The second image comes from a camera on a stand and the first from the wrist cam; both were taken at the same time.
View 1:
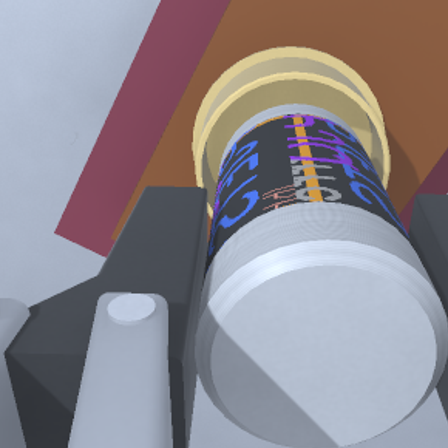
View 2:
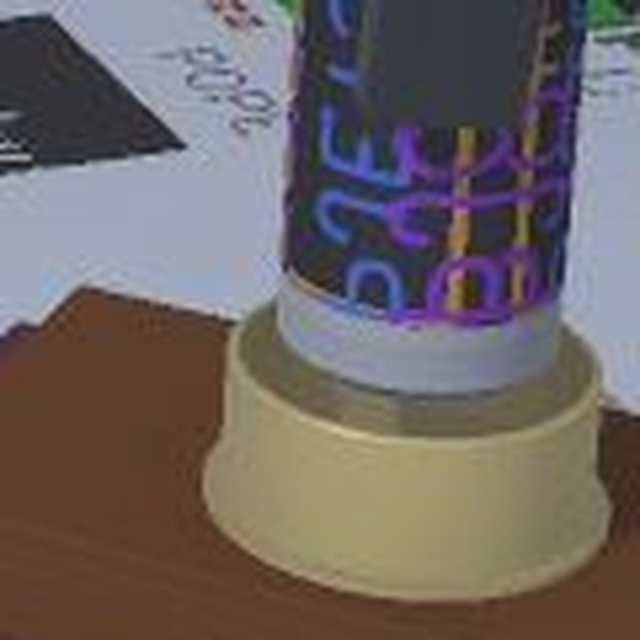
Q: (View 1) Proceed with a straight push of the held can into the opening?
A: Yes. It's lined up and straight, so slide it straight in.
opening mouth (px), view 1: [292, 172]
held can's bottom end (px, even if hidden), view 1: [293, 175]
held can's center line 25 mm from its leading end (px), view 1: [301, 225]
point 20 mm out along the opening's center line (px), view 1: [298, 210]
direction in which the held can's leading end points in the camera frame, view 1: [-0.01, -0.48, 0.88]
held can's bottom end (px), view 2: [416, 345]
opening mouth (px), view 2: [414, 356]
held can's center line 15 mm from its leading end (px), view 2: [425, 221]
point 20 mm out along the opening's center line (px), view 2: [426, 191]
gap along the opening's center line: 1 mm
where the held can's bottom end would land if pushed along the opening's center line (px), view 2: [415, 356]
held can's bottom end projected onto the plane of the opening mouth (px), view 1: [292, 173]
